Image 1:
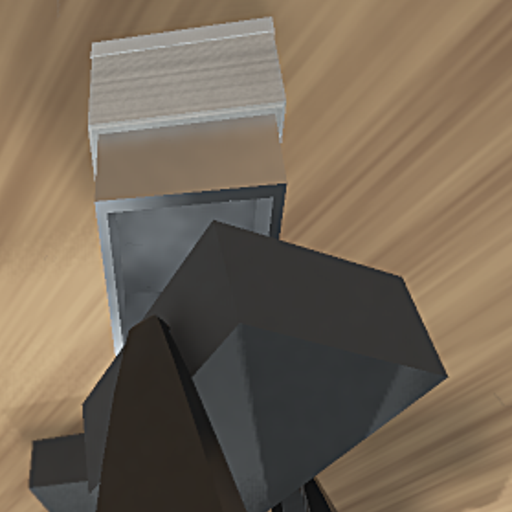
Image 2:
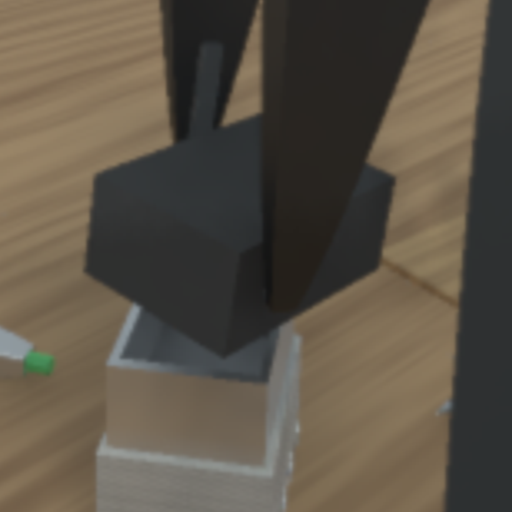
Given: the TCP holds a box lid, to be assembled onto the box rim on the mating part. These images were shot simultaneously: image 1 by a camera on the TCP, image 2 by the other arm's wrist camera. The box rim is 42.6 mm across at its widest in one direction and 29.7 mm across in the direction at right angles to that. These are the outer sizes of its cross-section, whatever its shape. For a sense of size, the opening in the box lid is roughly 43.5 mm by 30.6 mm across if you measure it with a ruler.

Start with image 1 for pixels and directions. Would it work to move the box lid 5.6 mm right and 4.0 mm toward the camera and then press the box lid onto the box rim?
Not yet. That move goes the wrong way. Tilt the box lid's tail end 6.2° left, pivoting on its leading end. Turn it 30.6° counterclockwise, as seen from its tail end. Move the box lid 5.6 mm left and 4.0 mm toward the camera. Then slide it straight on.
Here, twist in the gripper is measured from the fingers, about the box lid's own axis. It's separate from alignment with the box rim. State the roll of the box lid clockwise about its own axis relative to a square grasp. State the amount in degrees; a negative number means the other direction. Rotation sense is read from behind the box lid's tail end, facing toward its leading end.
-28.9
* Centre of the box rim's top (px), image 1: (188, 286)
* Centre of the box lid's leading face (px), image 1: (224, 346)
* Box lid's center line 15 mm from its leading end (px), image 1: (240, 415)
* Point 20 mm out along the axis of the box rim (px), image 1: (192, 374)
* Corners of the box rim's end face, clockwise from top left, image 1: (94, 201), (287, 182), (263, 354), (116, 361)
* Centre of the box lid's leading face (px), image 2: (235, 272)
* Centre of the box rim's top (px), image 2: (208, 310)
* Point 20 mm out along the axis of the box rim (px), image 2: (209, 219)
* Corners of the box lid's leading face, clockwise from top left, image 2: (83, 273), (245, 201), (378, 270), (223, 360)
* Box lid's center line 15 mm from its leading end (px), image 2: (246, 201)
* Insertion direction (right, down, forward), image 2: [-0.02, 0.95, 0.30]
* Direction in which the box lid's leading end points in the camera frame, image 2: [-0.13, 0.95, 0.30]
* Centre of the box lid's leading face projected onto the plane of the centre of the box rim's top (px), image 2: (234, 324)
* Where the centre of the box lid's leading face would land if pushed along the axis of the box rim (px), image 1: (220, 298)
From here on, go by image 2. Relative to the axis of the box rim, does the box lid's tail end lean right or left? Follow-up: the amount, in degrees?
6.3° right
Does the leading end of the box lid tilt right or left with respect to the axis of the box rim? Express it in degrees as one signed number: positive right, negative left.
-6.3
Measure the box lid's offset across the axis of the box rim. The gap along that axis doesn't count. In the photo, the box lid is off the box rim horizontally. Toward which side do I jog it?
The left side
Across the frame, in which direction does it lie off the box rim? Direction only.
right
